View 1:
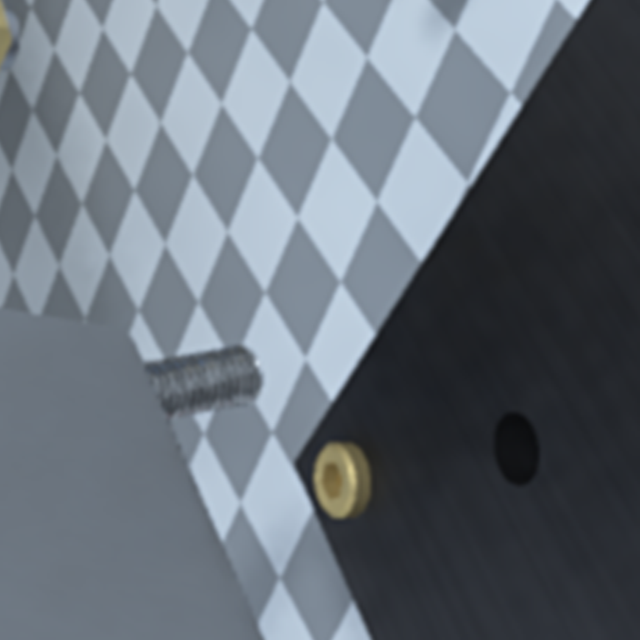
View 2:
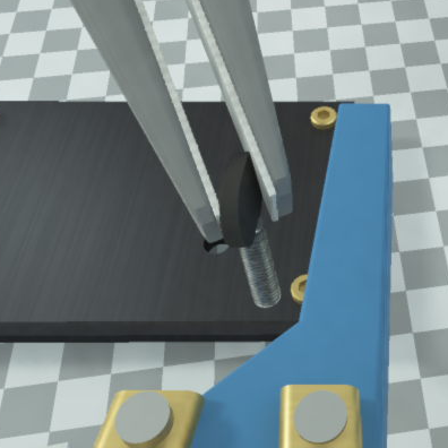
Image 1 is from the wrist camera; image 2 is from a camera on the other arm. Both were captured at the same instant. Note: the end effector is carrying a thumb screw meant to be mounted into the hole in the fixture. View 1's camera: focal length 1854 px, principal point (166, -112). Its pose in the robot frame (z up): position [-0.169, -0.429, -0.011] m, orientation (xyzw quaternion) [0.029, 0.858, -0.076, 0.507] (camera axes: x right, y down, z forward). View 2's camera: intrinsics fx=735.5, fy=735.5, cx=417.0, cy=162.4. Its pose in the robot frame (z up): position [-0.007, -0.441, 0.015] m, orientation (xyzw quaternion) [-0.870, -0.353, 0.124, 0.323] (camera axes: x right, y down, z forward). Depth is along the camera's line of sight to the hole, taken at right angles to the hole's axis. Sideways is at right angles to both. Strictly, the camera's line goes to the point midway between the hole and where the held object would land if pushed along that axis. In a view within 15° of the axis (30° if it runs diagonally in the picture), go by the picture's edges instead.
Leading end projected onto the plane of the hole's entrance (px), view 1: (343, 371)
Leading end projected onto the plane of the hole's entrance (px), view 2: (275, 324)
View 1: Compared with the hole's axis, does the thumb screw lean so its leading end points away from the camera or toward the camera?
Away
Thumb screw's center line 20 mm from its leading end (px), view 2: (240, 192)
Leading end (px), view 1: (245, 374)
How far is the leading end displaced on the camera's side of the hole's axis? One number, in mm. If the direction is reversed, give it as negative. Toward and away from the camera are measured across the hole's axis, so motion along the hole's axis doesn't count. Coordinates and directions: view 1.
-18.0
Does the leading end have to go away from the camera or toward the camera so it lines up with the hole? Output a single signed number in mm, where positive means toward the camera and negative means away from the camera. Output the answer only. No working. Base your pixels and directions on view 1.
+18.0
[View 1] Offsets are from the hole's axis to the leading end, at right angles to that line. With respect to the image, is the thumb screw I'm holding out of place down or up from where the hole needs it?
up
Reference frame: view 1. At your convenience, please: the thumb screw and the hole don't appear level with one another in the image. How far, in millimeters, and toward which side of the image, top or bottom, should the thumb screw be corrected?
Toward the bottom, 5.3 mm
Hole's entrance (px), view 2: (216, 242)
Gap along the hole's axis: 8.1 mm
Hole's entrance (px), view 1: (516, 448)
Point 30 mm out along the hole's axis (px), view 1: (74, 472)
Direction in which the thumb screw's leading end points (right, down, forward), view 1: [0.78, 0.03, 0.63]
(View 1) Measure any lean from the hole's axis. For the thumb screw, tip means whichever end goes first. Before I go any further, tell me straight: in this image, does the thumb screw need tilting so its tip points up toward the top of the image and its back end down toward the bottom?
No
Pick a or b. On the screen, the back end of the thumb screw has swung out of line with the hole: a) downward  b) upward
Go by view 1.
a
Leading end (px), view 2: (267, 297)
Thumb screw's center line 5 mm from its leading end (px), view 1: (188, 384)
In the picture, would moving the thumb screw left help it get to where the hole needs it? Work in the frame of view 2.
Yes
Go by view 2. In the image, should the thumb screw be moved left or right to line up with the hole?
Left
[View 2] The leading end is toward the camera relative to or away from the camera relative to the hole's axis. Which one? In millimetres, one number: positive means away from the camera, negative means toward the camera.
-18.2
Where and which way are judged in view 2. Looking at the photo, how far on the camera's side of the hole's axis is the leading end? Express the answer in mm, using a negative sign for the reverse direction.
+18.2
